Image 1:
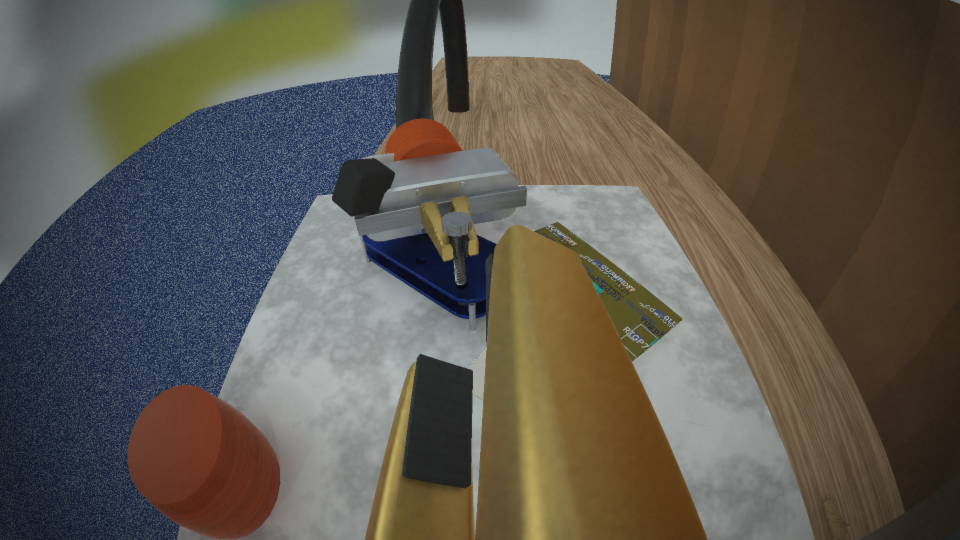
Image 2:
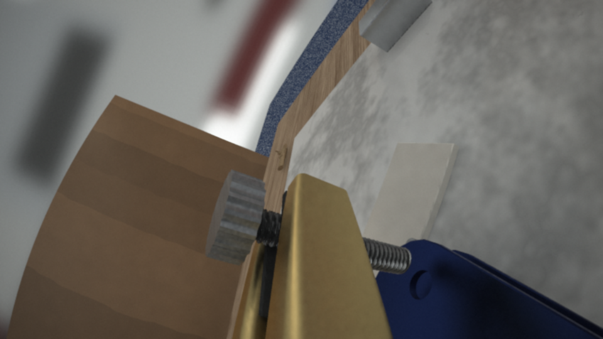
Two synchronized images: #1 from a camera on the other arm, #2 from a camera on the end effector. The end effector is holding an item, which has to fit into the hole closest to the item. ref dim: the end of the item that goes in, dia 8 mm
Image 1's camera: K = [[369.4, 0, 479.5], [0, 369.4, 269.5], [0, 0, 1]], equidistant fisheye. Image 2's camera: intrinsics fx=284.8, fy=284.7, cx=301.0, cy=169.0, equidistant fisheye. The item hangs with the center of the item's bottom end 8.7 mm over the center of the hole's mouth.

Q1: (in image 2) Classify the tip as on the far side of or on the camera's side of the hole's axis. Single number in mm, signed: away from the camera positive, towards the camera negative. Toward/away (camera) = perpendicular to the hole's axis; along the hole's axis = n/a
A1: 1.5
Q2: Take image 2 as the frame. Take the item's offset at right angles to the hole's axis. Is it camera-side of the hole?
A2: No.
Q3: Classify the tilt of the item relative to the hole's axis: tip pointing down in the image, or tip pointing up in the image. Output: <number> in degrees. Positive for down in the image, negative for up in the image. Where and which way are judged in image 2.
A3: -2
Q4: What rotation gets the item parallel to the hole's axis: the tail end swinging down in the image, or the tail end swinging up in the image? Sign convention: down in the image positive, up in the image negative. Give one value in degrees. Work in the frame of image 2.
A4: -2
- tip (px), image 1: [460, 281]
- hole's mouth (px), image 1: [462, 285]
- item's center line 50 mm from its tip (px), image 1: [456, 222]
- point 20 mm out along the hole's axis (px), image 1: [461, 264]
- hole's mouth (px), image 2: [420, 284]
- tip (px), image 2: [402, 261]
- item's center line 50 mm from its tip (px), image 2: [228, 216]
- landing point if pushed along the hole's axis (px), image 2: [421, 266]
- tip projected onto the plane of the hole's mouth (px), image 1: [461, 290]
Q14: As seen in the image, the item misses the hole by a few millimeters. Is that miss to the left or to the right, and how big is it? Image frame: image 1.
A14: To the left, 1.1 mm
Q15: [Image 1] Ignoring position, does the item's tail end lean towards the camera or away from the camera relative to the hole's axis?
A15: away
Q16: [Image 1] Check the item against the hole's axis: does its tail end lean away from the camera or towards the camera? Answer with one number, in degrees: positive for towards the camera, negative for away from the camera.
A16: -3
